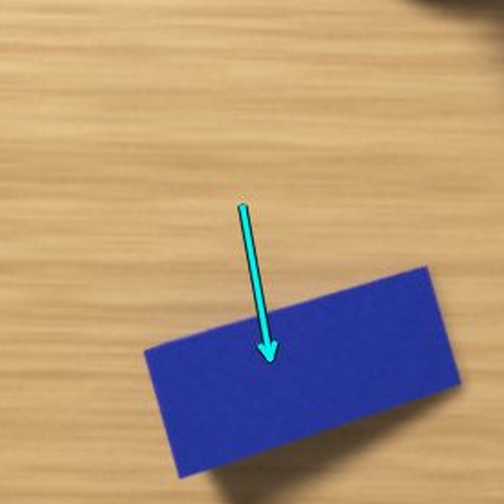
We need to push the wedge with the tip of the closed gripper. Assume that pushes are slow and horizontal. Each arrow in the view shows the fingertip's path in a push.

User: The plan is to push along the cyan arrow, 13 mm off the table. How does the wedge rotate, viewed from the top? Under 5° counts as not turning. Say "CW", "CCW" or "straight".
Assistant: straight

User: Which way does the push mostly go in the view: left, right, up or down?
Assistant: down

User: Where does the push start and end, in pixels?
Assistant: From [242, 206] to [270, 358]
